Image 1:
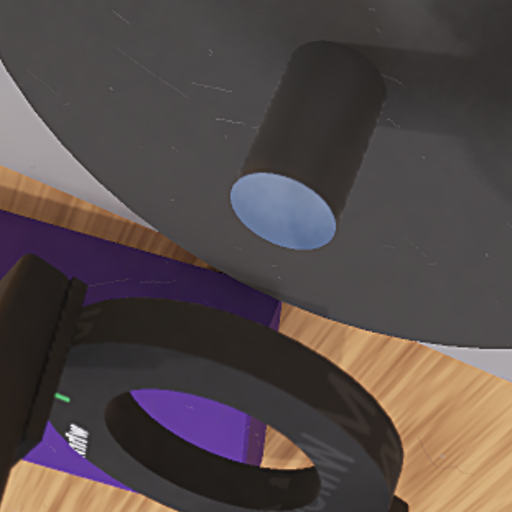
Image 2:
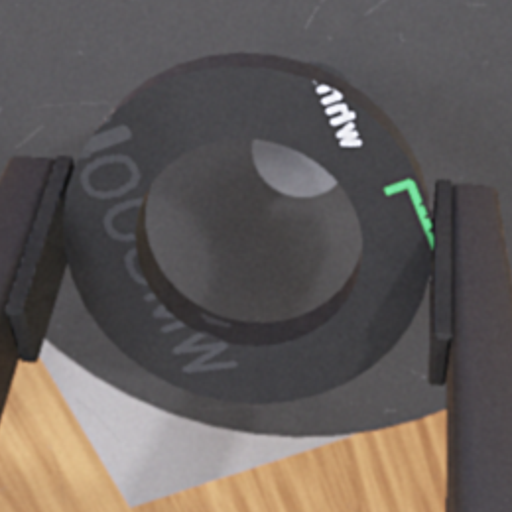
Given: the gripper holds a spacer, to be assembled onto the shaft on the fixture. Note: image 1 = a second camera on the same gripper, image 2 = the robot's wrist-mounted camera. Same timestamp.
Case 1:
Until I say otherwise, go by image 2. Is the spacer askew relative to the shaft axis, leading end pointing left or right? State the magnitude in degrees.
0°
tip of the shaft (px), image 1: (282, 212)
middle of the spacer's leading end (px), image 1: (230, 410)
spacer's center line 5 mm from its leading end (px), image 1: (214, 451)
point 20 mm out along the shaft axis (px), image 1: (223, 357)
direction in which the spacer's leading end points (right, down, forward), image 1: [0.28, -0.86, 0.42]
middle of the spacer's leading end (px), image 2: (255, 226)
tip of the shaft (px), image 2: (301, 151)
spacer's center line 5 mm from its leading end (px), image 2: (249, 245)
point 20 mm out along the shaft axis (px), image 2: (287, 210)
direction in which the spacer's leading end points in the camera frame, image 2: [-0.02, -0.44, 0.90]
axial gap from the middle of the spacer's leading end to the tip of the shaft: 24.9 mm
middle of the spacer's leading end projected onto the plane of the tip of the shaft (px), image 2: (277, 150)
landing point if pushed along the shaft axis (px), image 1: (303, 228)
